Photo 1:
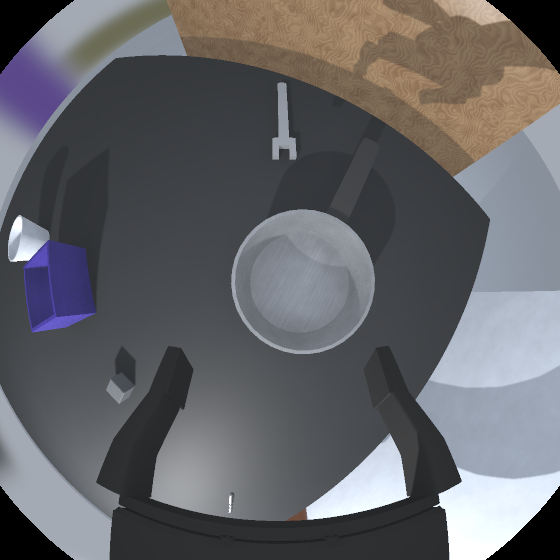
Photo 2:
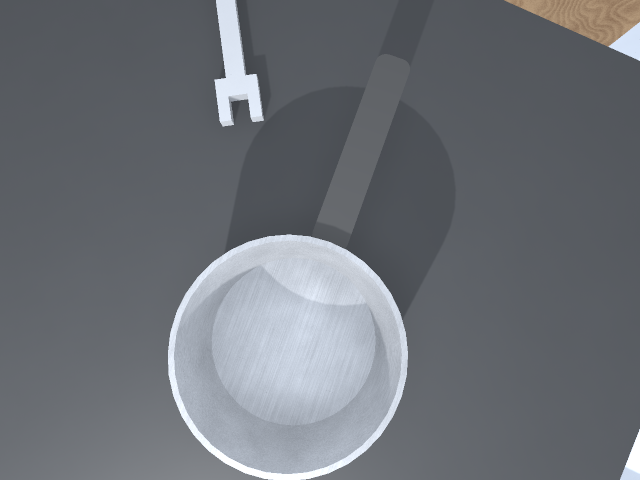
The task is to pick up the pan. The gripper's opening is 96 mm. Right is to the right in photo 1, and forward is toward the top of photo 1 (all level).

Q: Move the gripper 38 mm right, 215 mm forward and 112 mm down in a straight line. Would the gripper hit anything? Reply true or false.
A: true
